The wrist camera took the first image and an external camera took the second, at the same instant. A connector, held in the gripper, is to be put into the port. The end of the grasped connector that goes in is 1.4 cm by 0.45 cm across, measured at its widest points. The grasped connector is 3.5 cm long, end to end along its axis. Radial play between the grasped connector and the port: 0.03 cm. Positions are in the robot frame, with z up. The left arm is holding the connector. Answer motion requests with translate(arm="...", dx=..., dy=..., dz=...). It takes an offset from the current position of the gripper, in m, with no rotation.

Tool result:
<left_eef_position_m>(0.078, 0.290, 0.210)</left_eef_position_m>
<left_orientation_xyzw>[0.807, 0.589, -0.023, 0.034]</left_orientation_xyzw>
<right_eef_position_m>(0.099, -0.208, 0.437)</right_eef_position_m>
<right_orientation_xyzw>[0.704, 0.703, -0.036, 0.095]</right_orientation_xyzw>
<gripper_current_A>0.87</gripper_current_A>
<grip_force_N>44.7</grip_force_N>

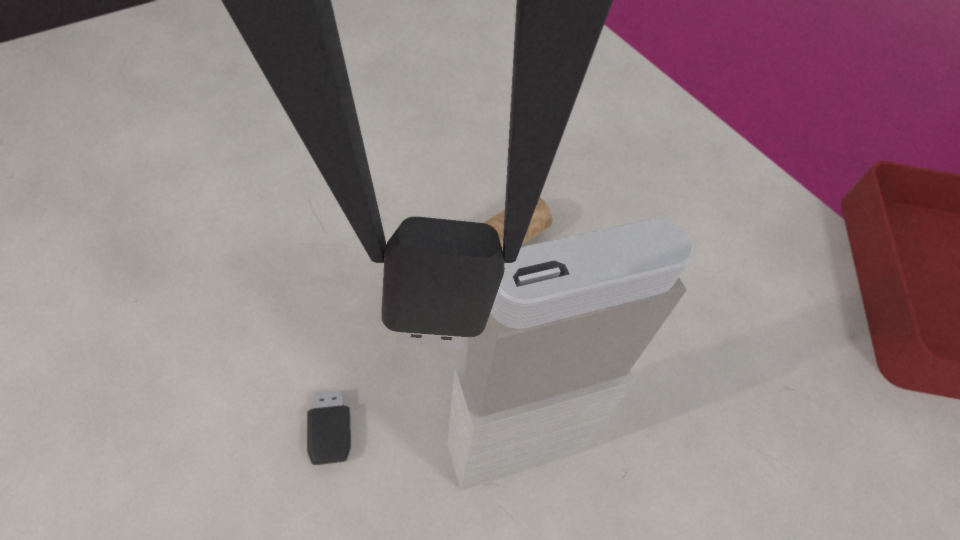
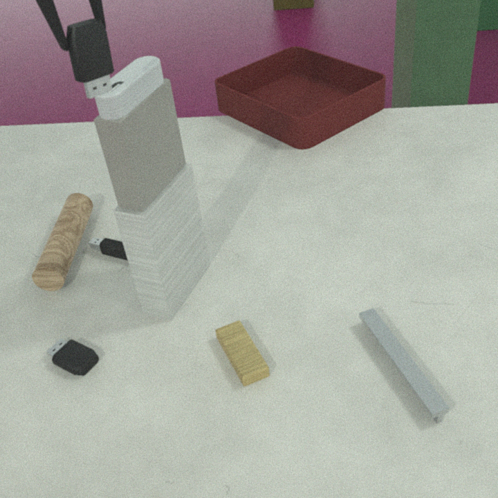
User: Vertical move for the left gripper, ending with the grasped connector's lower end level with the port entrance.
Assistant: translate(arm="left", dx=0.000, dy=0.000, dz=-0.013)
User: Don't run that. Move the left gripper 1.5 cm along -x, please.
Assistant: translate(arm="left", dx=-0.015, dy=0.000, dz=0.000)
